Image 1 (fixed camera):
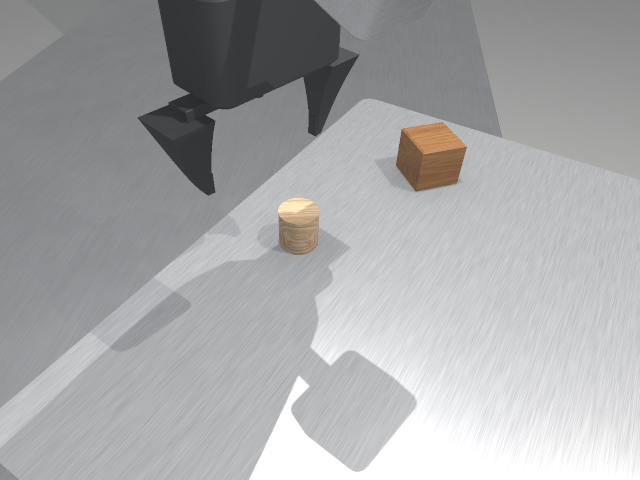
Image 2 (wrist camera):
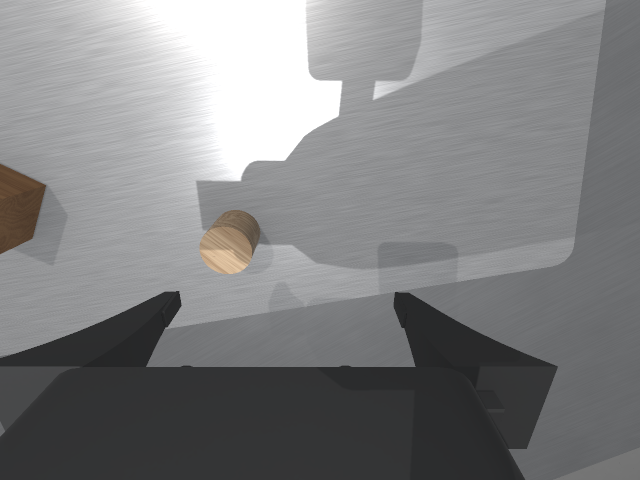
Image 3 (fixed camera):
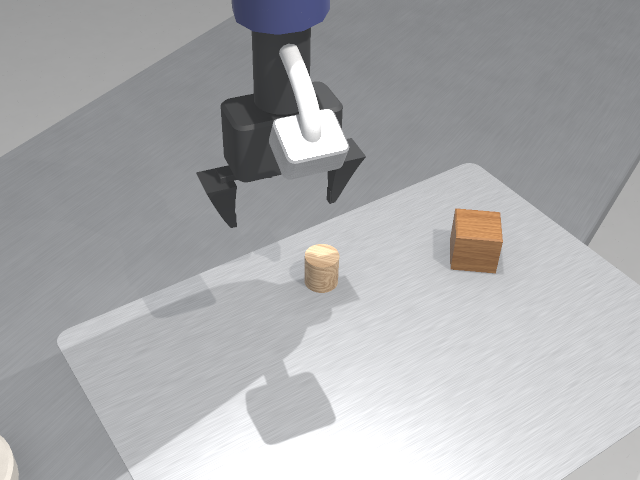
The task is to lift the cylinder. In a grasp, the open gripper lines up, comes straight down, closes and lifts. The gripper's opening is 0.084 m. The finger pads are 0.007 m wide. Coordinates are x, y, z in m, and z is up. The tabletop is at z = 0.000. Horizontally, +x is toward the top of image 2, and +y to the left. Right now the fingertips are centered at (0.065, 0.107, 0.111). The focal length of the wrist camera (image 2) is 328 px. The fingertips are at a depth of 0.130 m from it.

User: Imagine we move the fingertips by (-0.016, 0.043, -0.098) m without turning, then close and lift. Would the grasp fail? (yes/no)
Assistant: no

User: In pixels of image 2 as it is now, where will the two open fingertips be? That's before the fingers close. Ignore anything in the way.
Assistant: (175, 239) and (298, 240)

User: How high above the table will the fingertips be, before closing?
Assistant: 0.012 m

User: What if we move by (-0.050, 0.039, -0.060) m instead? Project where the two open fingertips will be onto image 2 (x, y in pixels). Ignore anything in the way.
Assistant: (166, 314) and (303, 314)

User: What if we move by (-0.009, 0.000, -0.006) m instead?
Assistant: (190, 309) and (389, 310)
